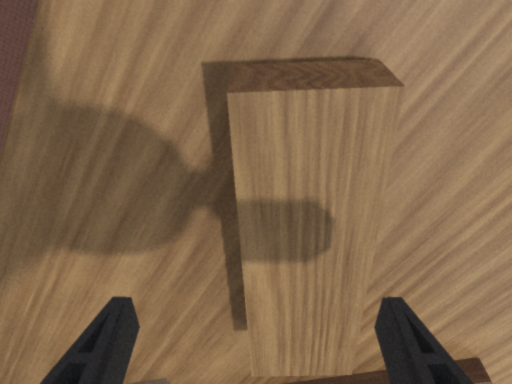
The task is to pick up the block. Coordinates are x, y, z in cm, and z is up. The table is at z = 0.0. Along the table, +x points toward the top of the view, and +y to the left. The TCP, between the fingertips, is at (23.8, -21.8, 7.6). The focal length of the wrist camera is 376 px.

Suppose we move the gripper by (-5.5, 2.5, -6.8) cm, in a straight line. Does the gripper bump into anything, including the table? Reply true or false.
true

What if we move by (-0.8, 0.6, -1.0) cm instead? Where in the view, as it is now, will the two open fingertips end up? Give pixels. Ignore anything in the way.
(131, 303) and (351, 303)

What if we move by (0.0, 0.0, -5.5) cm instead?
(167, 216) and (347, 216)

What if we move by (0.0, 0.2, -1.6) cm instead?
(141, 278) and (361, 278)

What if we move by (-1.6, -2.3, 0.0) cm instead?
(204, 340) and (430, 340)

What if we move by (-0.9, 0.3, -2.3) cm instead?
(149, 279) and (353, 279)

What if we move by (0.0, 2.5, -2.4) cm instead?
(89, 263) and (299, 263)

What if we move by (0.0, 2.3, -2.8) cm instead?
(98, 255) and (303, 255)
